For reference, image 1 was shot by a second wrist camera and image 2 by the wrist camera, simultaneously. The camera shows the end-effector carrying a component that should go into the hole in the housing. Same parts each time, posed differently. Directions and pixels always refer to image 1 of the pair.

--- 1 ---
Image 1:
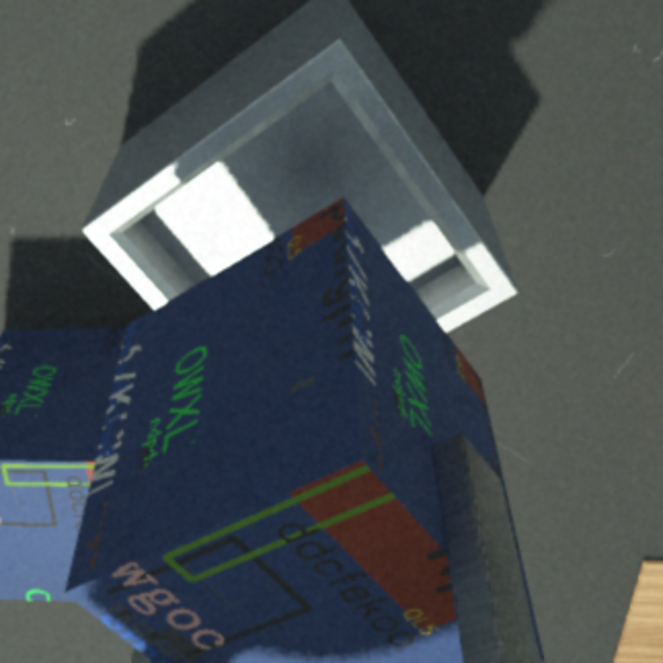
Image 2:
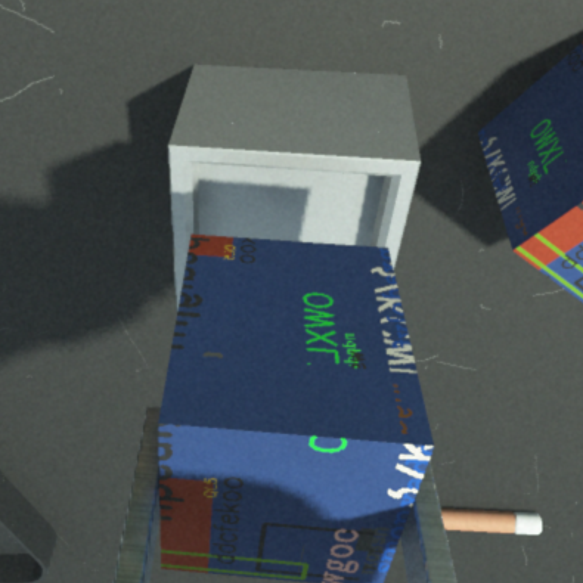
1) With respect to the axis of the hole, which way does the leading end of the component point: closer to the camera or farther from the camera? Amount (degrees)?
6 deg closer
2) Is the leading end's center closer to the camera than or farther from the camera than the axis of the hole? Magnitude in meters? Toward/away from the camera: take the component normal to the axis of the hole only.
0.0026 m farther
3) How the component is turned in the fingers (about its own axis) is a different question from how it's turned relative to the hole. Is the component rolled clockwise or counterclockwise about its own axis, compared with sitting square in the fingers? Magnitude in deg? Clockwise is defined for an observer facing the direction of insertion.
0 deg
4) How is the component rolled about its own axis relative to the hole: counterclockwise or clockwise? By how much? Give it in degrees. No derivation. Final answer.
1 deg clockwise
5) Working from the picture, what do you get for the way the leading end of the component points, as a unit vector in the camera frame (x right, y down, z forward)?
[0.09, -0.63, 0.78]

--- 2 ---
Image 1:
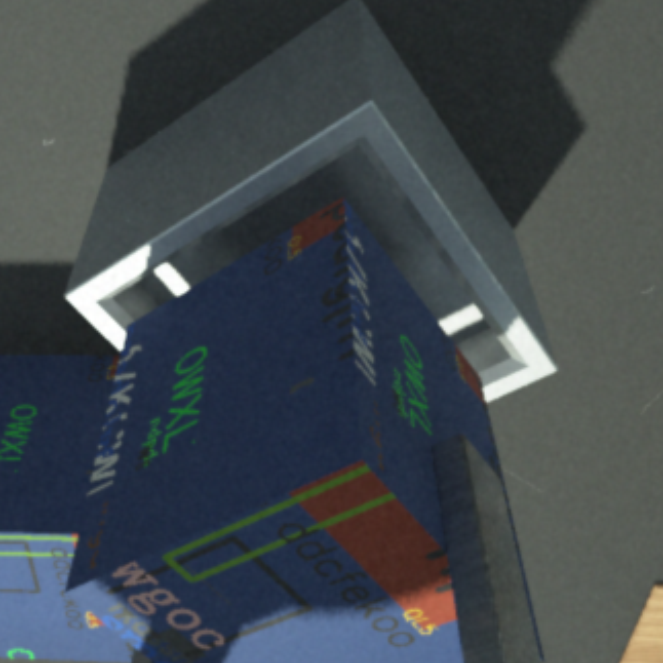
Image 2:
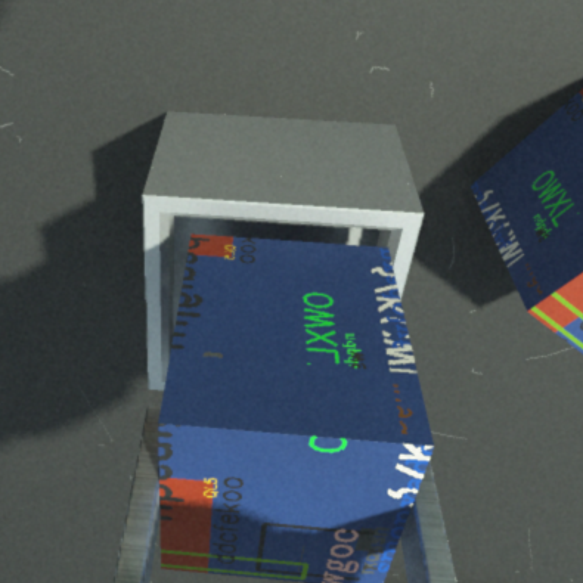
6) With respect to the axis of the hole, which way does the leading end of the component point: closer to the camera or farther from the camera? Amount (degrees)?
0 deg
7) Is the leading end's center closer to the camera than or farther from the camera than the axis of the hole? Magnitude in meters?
0.0021 m farther
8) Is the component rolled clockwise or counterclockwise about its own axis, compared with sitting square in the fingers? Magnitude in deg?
0 deg
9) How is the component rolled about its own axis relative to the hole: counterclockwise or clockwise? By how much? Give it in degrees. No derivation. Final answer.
0 deg
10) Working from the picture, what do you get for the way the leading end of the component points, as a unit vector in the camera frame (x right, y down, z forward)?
[0.09, -0.63, 0.78]
